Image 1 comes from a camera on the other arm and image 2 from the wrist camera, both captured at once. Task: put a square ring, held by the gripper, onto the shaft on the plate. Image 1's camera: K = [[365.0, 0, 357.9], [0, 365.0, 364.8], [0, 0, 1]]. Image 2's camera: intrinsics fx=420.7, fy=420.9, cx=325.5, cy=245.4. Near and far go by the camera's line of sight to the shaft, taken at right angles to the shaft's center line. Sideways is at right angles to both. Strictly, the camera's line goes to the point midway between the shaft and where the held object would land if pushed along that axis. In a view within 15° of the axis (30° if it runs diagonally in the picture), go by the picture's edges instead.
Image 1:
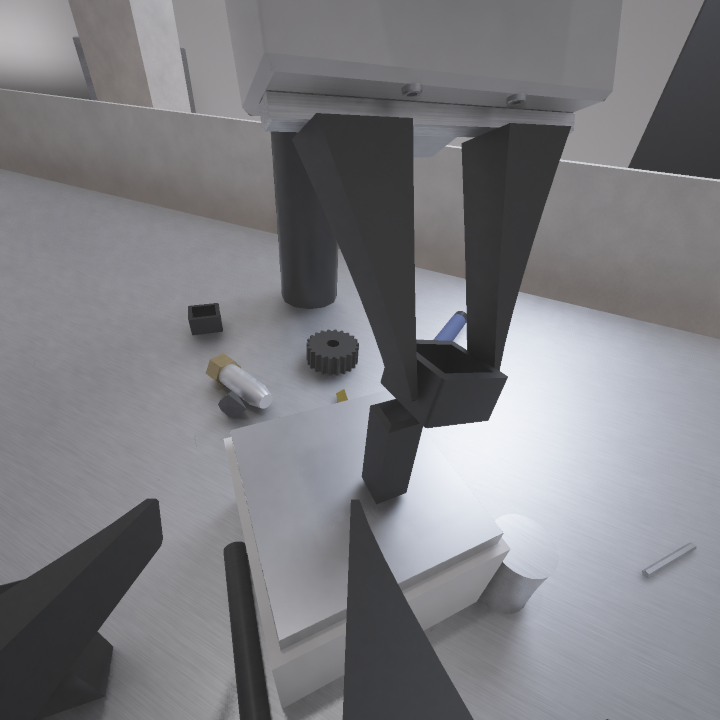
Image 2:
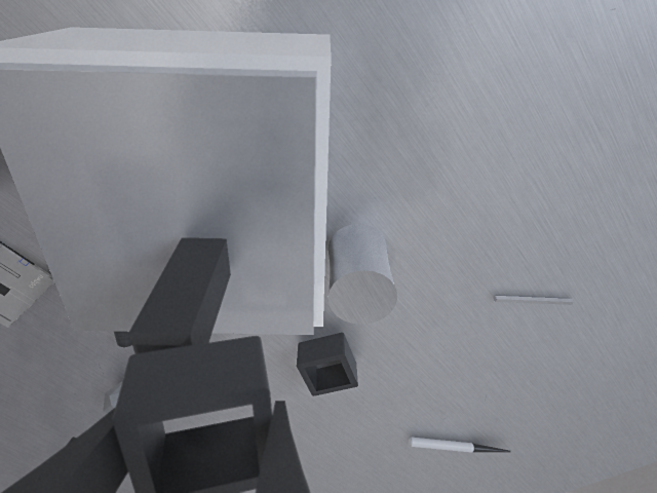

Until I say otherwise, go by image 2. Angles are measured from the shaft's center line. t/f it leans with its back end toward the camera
true

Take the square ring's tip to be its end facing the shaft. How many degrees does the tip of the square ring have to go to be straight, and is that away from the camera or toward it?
12°, toward the camera

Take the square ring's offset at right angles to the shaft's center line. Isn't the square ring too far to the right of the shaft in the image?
Yes

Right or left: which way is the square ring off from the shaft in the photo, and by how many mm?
Right, 12.5 mm

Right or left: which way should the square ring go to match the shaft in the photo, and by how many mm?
Left, 12.5 mm

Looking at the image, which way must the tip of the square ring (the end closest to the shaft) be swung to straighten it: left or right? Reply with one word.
right

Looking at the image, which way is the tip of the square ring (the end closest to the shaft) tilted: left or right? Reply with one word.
left

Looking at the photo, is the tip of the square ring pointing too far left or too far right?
It's pointing too far left.
